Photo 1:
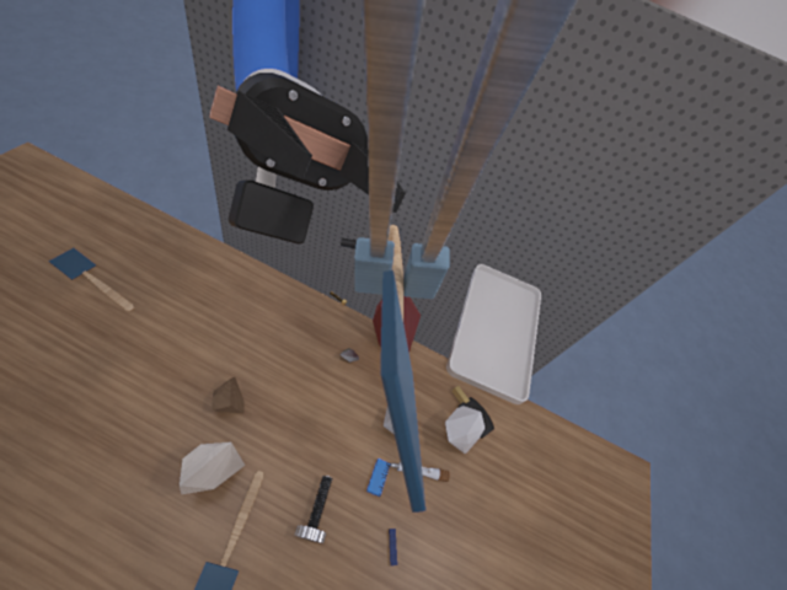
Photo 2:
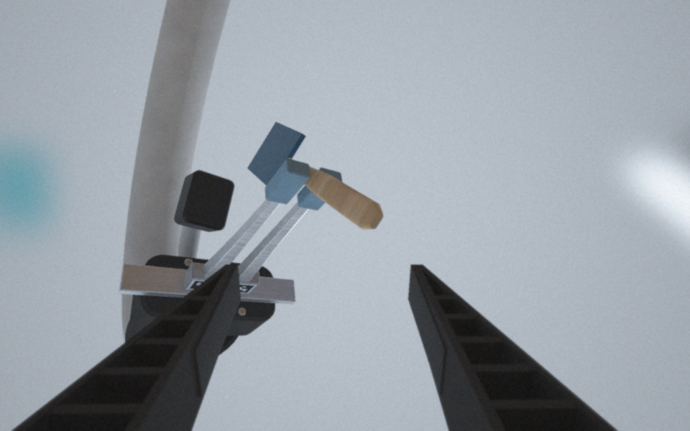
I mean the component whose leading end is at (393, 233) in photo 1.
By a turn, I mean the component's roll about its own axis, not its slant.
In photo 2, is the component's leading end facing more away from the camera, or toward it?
toward

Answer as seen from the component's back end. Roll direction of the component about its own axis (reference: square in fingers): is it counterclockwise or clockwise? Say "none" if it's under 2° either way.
counterclockwise

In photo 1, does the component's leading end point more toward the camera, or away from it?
away

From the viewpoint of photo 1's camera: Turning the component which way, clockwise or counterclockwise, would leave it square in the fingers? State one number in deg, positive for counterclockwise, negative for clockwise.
-16
